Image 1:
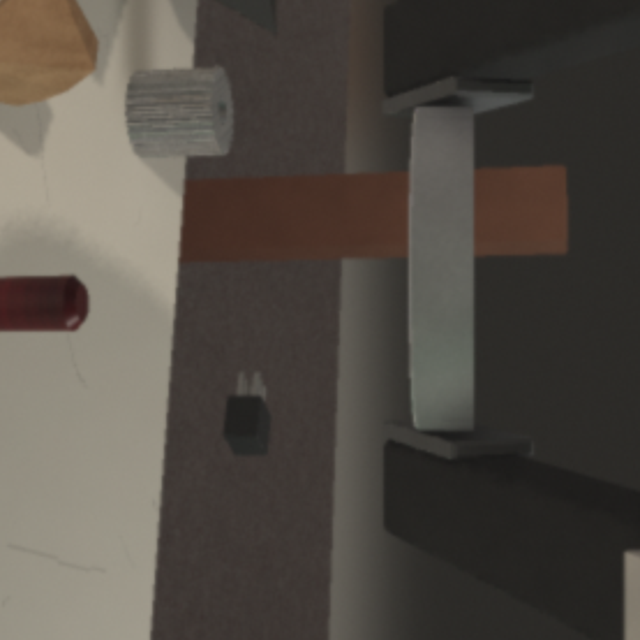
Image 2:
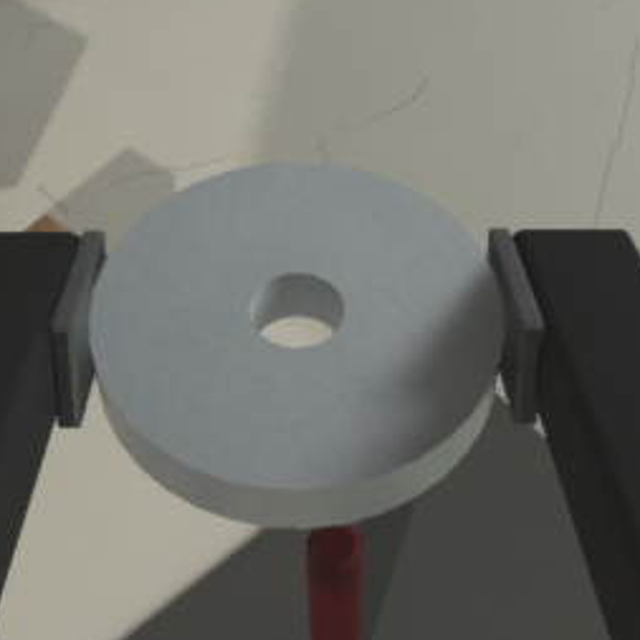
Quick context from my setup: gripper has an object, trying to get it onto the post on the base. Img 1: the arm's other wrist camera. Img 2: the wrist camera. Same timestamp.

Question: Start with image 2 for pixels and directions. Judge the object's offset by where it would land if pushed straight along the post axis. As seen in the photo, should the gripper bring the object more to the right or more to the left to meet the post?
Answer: It should bring it more to the right.
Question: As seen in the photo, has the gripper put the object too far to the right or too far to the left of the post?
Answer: It has put it too far to the left.
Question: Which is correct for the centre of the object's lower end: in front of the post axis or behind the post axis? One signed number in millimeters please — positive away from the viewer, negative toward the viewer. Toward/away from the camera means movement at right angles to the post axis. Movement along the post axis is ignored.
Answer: 0.4
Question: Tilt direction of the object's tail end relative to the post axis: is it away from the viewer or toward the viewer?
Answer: away
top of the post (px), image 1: [82, 302]
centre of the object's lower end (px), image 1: [416, 268]
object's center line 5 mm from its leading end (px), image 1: [457, 268]
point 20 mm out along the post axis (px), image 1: [231, 300]
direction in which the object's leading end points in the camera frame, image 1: [-0.99, 0.00, 0.14]
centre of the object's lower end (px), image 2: [297, 352]
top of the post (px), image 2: [334, 543]
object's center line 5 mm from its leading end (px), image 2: [297, 321]
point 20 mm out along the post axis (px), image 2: [334, 467]
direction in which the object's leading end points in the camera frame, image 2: [0.00, 0.67, 0.74]
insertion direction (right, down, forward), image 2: [0.02, 0.62, 0.79]
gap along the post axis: 43.6 mm
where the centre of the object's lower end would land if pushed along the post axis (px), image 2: [306, 541]
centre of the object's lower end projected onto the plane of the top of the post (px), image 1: [82, 275]
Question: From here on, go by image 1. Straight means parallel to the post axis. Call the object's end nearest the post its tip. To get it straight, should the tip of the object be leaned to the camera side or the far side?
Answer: Lean it 4° to the far side.
